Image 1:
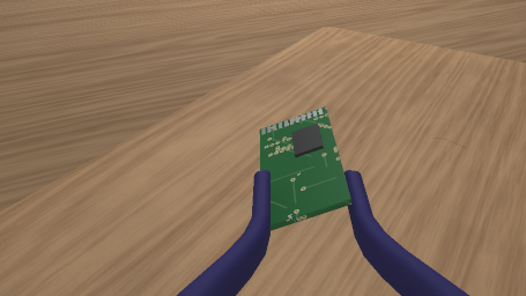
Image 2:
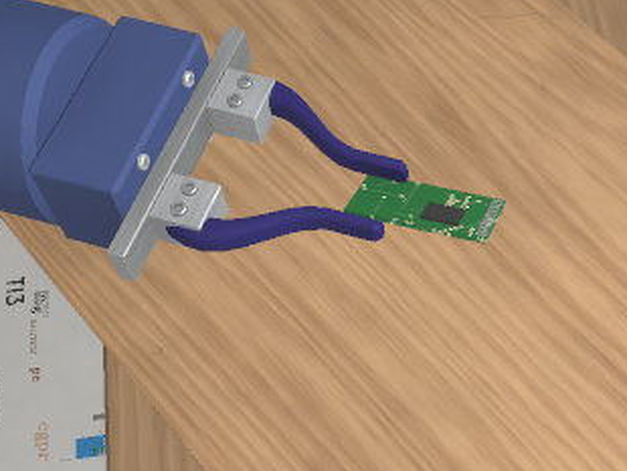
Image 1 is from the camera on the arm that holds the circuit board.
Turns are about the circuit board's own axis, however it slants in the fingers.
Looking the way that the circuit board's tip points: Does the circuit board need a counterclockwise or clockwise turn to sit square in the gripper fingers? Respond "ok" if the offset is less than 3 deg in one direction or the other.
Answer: clockwise

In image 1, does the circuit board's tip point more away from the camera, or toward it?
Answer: away
